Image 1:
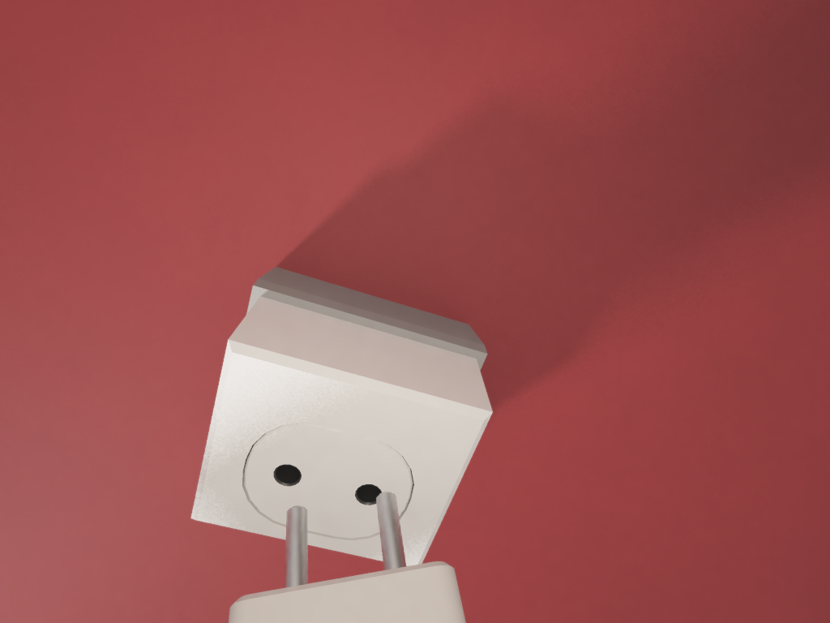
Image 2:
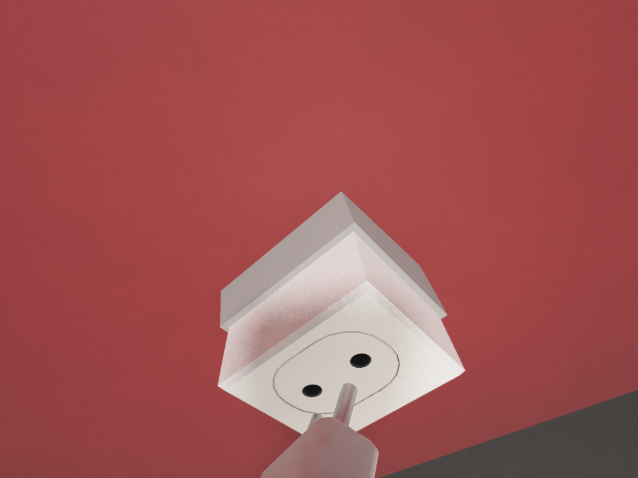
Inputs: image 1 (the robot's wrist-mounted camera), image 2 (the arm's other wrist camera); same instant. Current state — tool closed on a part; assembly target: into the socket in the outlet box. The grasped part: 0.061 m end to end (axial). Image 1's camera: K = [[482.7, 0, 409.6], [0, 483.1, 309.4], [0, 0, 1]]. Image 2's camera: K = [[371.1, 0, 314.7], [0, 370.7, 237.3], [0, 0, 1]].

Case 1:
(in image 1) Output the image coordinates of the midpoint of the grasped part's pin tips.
[341, 502]
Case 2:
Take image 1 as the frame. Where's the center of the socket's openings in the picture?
[328, 485]
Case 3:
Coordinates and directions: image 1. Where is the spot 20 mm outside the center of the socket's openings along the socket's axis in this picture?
[314, 561]
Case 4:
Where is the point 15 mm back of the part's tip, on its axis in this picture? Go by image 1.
[346, 577]
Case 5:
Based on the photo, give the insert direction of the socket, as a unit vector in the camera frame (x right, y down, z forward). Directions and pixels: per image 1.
[-0.02, -0.38, 0.92]
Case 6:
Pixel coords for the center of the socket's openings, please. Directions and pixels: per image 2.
[335, 376]
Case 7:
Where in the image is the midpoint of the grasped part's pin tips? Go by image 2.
[333, 403]
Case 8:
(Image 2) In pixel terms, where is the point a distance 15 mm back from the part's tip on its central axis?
[318, 452]
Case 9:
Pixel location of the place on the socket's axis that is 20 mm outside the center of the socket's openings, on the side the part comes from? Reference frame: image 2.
[343, 443]
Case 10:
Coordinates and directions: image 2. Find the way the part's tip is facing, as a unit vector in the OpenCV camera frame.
[0.31, -0.47, 0.83]
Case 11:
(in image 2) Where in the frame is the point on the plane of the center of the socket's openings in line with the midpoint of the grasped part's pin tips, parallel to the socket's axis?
[331, 384]
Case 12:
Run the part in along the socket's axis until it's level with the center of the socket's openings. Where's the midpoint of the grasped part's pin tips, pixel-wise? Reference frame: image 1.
[344, 481]
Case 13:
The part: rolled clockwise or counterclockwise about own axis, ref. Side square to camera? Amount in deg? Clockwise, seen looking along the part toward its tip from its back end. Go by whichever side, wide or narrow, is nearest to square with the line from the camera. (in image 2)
18° clockwise
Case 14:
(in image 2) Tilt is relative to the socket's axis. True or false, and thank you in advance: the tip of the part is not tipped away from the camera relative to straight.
False
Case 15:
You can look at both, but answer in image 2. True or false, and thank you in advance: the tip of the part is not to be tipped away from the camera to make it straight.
True
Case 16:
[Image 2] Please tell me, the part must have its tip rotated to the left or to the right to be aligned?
To the left.
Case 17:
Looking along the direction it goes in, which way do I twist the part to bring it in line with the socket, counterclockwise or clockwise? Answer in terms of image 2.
Twist it 21° clockwise.
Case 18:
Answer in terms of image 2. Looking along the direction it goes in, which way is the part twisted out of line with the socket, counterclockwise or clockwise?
It's twisted 21° counterclockwise out of line.
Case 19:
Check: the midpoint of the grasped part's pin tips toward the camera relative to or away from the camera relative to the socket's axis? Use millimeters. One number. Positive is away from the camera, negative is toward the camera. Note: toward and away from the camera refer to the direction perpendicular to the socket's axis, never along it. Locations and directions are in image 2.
4
